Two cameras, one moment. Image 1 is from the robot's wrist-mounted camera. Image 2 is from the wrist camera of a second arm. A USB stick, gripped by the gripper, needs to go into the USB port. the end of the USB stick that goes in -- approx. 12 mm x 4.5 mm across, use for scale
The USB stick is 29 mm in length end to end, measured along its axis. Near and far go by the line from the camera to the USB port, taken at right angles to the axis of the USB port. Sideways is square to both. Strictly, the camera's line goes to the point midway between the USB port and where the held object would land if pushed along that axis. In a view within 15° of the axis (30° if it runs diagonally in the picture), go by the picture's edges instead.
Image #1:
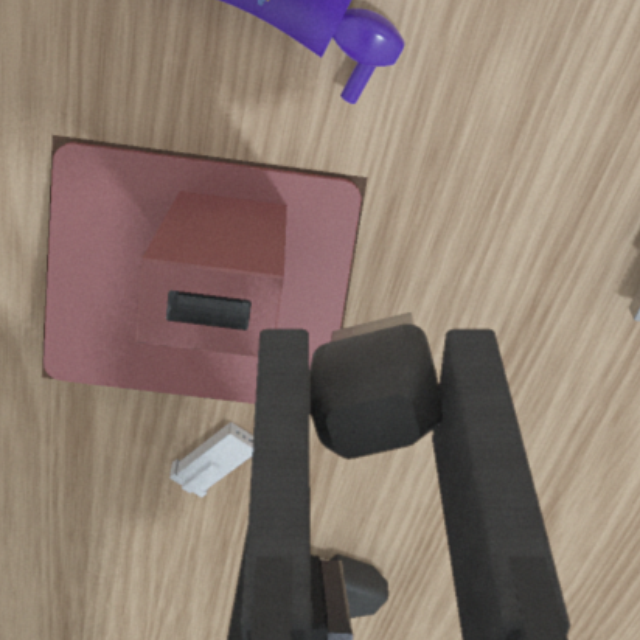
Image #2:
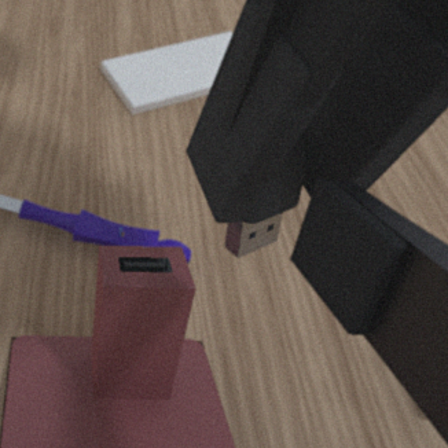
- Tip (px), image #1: [375, 334]
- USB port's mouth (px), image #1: [208, 310]
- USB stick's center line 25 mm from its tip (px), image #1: [373, 410]
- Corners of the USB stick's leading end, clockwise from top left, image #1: [331, 330], [411, 310], [419, 339], [339, 358]
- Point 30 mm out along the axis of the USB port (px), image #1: [184, 399]
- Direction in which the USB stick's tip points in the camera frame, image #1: [0.08, -0.31, 0.95]
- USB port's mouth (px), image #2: [144, 264]
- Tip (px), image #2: [250, 244]
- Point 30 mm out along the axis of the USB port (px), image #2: [160, 158]
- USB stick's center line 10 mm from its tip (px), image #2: [256, 211]
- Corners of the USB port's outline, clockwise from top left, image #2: [117, 256], [168, 257], [173, 272], [120, 271]
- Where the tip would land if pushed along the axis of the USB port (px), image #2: [245, 261]
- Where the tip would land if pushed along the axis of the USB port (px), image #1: [372, 321]
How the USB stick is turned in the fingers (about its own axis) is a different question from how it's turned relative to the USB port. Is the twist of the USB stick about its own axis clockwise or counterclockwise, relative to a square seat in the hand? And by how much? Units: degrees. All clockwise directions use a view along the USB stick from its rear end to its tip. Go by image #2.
Counterclockwise, 17°
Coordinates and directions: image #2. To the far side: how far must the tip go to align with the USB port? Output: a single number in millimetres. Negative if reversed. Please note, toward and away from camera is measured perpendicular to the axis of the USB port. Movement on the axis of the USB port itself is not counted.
-11.0
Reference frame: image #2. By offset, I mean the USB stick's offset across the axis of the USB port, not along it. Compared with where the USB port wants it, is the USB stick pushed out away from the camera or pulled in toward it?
Pushed out
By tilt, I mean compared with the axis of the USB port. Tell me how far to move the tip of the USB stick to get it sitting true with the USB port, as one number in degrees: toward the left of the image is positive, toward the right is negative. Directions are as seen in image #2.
5°
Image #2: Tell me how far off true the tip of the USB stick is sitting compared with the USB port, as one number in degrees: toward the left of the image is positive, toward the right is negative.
-5°
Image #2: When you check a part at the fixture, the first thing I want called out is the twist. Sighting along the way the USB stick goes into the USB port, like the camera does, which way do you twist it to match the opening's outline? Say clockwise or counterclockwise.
clockwise
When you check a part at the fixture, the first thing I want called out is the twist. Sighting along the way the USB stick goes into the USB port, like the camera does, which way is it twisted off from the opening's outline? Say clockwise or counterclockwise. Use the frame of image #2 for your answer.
counterclockwise
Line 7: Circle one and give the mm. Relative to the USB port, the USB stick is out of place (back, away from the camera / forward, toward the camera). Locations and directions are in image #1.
Back, away from the camera, 1.3 mm
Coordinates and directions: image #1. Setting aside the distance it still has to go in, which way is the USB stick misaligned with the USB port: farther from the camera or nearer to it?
Farther
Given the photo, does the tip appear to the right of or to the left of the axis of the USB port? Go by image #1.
Right
